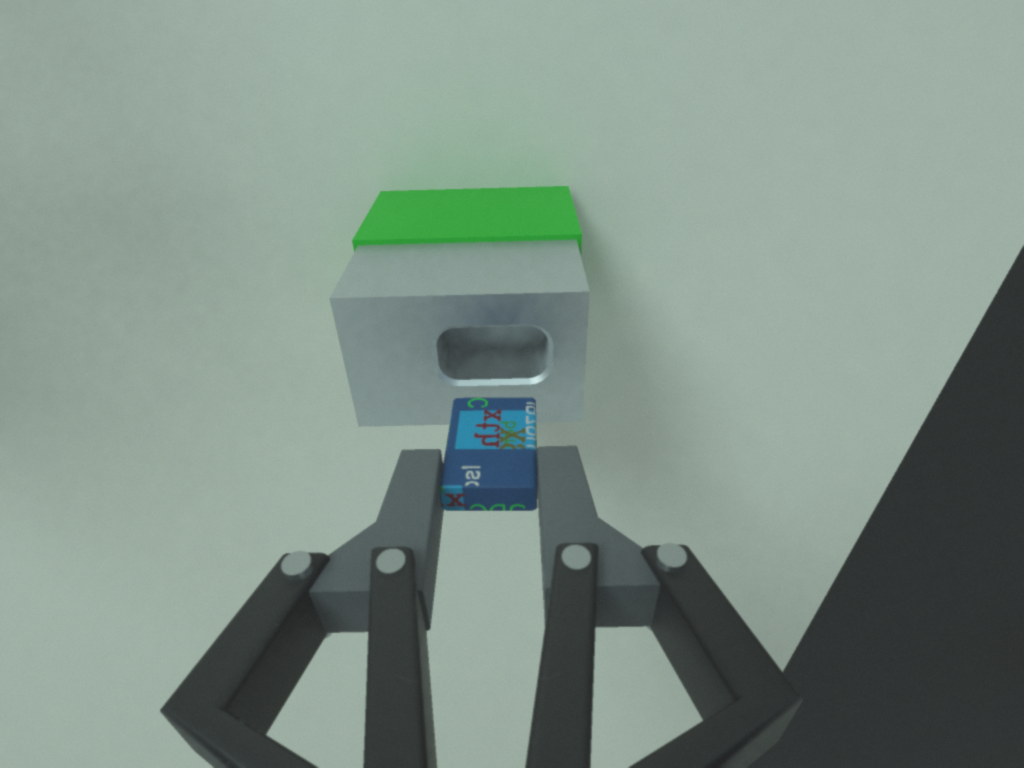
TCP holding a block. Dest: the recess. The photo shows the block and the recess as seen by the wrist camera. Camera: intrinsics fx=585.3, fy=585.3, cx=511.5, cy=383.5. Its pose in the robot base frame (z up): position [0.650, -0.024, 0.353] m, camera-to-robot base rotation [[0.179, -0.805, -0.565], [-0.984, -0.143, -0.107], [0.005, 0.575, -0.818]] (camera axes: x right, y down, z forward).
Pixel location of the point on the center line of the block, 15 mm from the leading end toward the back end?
[491, 454]

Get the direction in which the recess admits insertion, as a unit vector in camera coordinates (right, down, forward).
[-0.01, -0.58, 0.82]

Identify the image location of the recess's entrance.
[492, 356]

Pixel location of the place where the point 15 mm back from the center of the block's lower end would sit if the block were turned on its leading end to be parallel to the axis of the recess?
[493, 452]

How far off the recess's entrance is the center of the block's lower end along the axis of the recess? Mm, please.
9 mm

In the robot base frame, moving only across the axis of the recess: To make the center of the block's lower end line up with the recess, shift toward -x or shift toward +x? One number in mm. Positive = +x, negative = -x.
+8

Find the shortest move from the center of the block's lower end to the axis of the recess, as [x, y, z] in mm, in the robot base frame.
[8.3, 2.1, 0.0]

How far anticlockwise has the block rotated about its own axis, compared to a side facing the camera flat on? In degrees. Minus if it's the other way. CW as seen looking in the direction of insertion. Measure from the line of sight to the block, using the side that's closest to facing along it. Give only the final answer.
+6

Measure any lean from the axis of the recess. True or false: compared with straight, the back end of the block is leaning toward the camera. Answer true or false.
false

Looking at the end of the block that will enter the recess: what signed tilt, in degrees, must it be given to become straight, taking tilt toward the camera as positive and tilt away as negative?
-2°

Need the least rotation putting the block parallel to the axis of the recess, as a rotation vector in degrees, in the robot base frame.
[1, 3, 0]

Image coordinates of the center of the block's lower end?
[495, 408]

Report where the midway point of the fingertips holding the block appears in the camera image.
[490, 468]

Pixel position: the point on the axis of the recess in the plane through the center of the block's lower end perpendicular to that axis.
[491, 378]

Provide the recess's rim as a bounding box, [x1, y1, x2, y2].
[433, 327, 548, 383]

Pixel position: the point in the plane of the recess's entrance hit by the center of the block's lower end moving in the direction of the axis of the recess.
[495, 385]

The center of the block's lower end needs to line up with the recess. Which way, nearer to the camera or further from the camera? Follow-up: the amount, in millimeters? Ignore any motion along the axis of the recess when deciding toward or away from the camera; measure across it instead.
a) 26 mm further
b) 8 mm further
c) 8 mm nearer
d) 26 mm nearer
c

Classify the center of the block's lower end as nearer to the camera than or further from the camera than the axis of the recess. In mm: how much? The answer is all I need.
8 mm further

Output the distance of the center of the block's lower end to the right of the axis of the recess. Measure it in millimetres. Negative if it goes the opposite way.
+1

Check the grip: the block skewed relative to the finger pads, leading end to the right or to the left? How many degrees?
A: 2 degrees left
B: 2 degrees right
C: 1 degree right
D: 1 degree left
B
